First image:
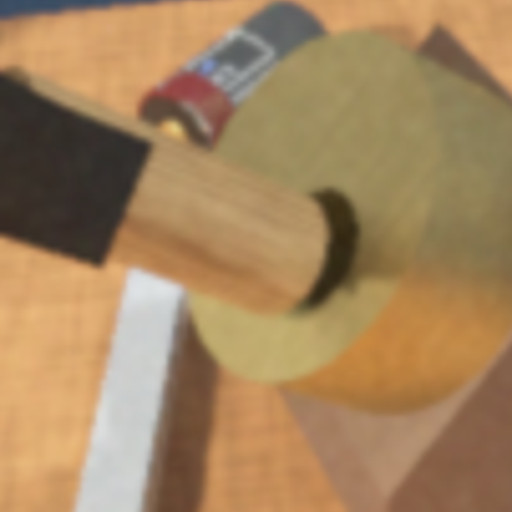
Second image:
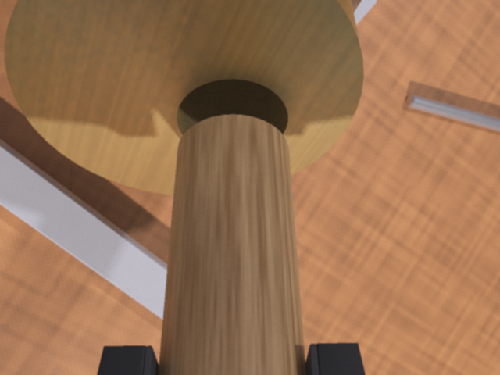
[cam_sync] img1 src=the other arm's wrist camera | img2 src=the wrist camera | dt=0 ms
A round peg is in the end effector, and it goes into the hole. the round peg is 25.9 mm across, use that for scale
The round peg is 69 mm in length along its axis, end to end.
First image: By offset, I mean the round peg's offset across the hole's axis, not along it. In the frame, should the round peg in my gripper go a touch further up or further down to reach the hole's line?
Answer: up
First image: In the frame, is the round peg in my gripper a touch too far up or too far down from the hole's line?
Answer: down
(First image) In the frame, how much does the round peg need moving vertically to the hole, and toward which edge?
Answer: 3.6 mm, toward the top edge
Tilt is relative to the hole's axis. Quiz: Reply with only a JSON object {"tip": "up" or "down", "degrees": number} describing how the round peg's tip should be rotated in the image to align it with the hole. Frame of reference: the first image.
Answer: {"tip": "up", "degrees": 2}
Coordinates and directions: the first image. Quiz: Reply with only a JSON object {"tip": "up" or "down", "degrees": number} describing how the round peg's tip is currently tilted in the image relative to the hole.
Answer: {"tip": "down", "degrees": 2}
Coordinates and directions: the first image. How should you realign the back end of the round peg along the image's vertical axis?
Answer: Tilt it down
